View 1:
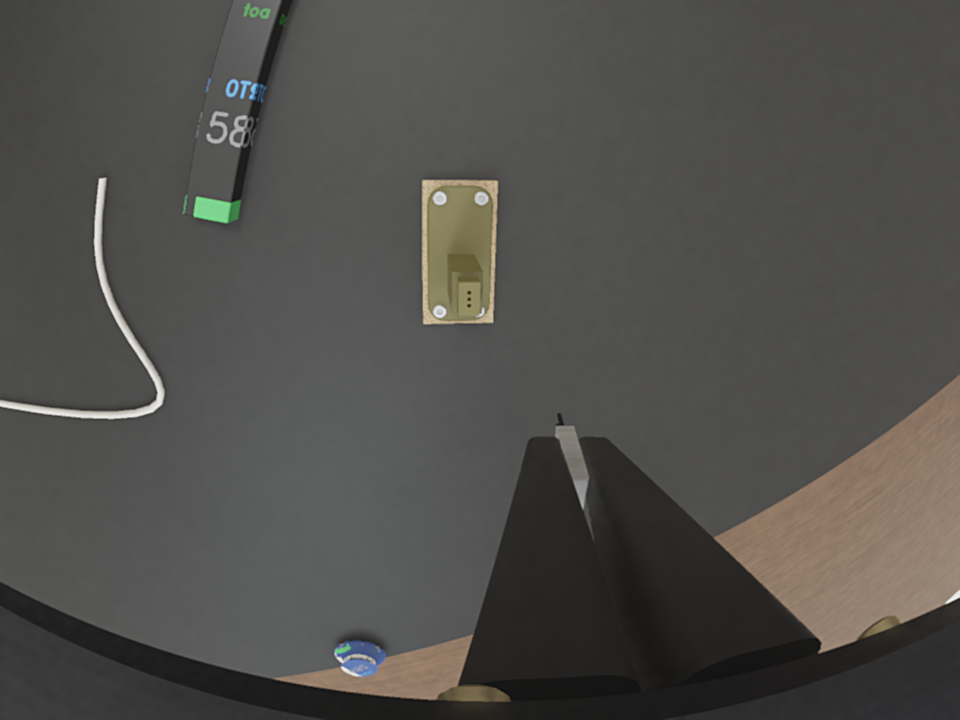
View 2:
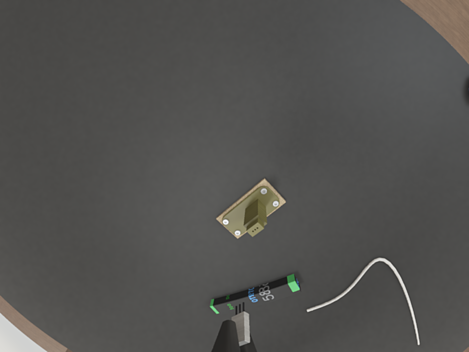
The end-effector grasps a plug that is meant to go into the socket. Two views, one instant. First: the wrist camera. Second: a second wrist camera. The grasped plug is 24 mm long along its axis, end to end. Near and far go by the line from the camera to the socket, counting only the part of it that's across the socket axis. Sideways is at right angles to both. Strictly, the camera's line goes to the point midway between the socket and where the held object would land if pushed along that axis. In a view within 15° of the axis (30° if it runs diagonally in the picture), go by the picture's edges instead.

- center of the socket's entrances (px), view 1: [469, 299]
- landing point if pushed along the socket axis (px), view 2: [247, 221]
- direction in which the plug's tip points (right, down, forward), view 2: [0.00, -0.42, 0.91]
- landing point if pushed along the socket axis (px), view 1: [496, 300]
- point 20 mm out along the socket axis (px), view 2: [254, 243]
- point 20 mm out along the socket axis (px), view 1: [474, 317]
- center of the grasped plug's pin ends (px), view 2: [239, 304]
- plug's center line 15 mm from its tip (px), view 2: [240, 328]

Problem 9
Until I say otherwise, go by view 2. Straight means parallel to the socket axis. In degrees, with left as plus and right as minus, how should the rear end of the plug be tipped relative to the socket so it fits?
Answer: +5°
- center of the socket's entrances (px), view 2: [255, 229]
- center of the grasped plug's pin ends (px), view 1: [557, 425]

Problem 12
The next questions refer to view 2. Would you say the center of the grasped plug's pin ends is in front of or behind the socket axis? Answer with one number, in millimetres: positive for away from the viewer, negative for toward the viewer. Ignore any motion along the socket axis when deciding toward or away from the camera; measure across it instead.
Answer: -8

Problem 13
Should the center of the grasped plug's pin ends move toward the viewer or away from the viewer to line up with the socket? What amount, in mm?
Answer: 8 mm away

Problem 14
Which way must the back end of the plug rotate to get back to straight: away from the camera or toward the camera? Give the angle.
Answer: Toward the camera, 5°

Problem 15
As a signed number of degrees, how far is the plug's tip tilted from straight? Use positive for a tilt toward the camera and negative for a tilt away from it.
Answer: +5°
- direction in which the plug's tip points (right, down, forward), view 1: [0.00, -0.41, 0.91]
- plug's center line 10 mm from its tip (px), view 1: [564, 452]
